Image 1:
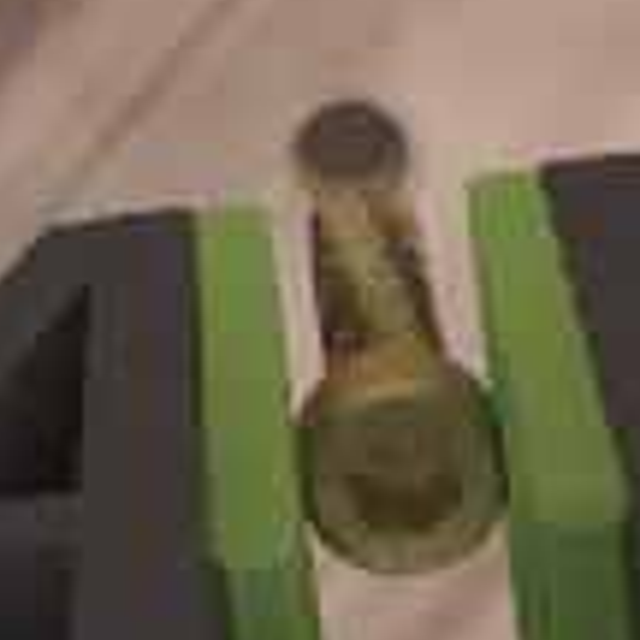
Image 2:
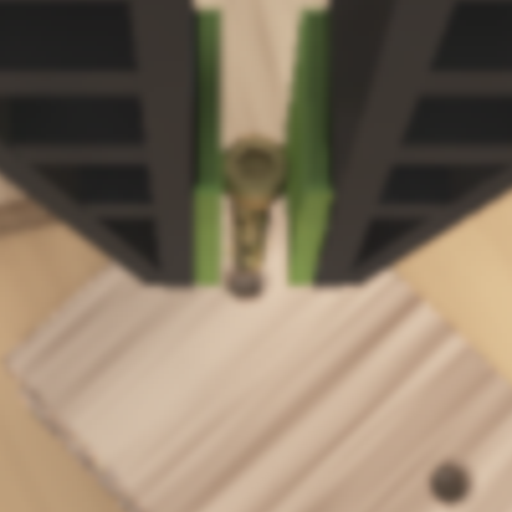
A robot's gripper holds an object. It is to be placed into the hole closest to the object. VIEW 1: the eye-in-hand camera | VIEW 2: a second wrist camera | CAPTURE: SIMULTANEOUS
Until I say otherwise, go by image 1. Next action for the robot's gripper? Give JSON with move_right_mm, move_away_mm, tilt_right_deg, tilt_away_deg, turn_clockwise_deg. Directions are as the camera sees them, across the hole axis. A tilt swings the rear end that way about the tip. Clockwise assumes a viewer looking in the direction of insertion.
{"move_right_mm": -0.1, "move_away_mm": 0.0, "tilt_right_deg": 0, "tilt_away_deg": 0, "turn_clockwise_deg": 0}
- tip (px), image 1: (363, 230)
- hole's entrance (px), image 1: (350, 162)
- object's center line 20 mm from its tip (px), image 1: (396, 435)
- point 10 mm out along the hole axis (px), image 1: (363, 248)
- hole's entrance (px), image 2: (245, 279)
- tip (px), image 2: (247, 255)
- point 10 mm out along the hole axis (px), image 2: (247, 248)
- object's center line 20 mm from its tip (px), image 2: (253, 181)
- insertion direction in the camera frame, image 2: [0.00, 0.30, 0.95]
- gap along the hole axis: 8.0 mm
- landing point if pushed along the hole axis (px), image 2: (245, 279)
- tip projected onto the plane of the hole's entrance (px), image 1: (352, 163)
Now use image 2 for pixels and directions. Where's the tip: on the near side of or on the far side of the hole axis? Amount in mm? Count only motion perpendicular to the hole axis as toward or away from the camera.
0.0 mm
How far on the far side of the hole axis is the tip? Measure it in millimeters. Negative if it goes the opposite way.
0.0
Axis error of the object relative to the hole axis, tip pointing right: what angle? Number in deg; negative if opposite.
0
